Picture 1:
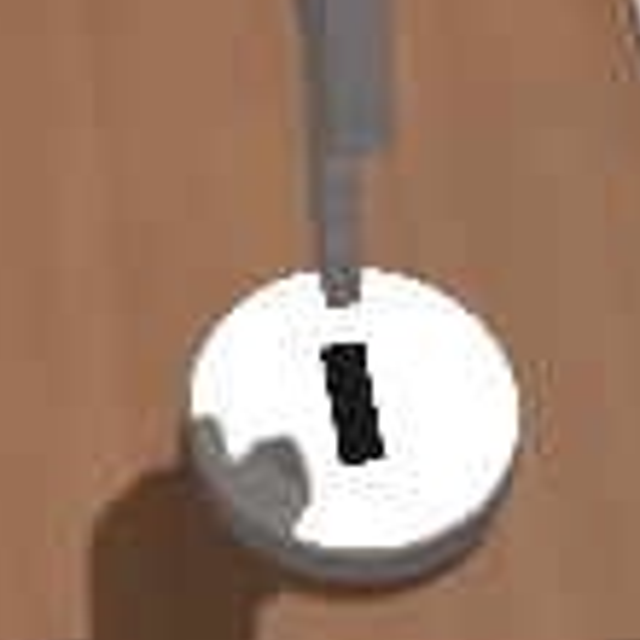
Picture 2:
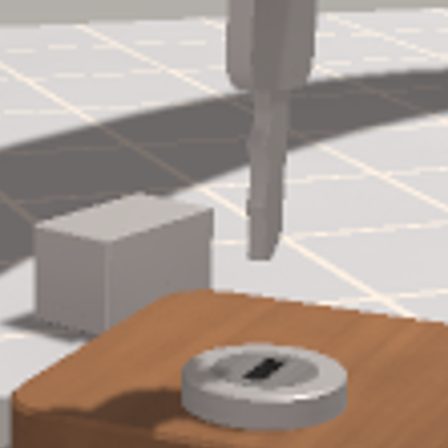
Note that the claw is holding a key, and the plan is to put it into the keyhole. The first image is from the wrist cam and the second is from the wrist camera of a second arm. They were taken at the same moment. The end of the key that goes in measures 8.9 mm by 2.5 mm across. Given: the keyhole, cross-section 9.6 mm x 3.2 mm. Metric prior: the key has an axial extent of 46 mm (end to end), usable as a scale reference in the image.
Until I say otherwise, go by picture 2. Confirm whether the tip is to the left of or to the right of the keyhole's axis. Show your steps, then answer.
Tip at (259, 259), keyhole at (264, 369)
Gap along the axis ≈ 15.5 mm
Pushed straight in, it lands at (256, 369)
Its miss has a component of 8.8 px left
Scale that way ≈ 7.29 px/mm
Offset = 8.8 / 7.29 = 1.2 mm
=> Left

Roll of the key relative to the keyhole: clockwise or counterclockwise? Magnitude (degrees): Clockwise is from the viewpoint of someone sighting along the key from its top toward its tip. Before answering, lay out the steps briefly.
Across its tip, its midline runs from (250, 258) to (268, 260)
Matched to the keyhole, that would run from (250, 258) to (268, 260)
So it's rolled about 0°
=> 0°

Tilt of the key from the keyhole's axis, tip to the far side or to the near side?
Near side

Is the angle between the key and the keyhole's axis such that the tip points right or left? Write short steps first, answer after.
Tip at (259, 259)
30 mm back along its center line: (272, 31)
If it were straight, that would be at (266, 33)
The difference has a component of 6.7 px right
At about 7.66 px/mm, that's 6.7 / 7.66 = 0.9 mm
Its top leans asin(0.9 / 30) = 2° that way, so its tip points left
=> Left
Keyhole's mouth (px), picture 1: (352, 403)
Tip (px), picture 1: (341, 291)
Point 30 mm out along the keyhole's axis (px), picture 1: (365, 158)
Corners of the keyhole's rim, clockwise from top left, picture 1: (318, 346), (364, 341), (387, 462), (339, 466)
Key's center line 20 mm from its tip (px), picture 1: (333, 76)
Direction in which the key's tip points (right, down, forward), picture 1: [0.18, 0.70, 0.70]
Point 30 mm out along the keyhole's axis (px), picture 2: (271, 153)
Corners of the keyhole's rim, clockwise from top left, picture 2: (240, 378), (267, 358), (288, 361), (262, 382)
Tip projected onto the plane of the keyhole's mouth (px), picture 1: (336, 409)

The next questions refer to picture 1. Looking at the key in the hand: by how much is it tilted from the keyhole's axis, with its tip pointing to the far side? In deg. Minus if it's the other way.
-8

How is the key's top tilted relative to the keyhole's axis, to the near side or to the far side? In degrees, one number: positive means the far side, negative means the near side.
8
